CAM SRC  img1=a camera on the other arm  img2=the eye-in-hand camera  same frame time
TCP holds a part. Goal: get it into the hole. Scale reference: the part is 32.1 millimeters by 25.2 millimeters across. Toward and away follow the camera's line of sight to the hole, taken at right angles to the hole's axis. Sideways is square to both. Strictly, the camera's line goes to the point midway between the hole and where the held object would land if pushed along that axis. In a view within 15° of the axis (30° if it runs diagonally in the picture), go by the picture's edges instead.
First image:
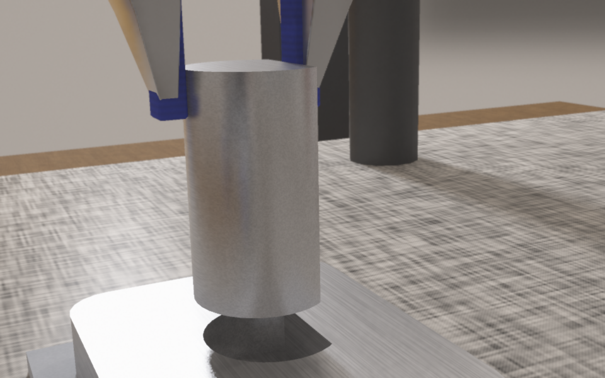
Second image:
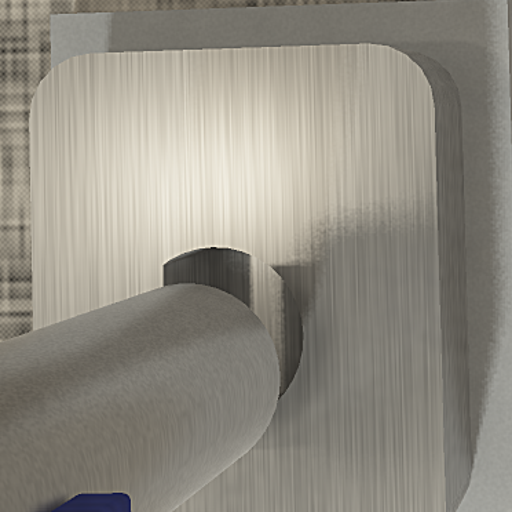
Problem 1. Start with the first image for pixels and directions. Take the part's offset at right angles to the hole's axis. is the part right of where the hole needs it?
no
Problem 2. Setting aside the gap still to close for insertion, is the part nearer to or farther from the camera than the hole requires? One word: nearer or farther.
farther
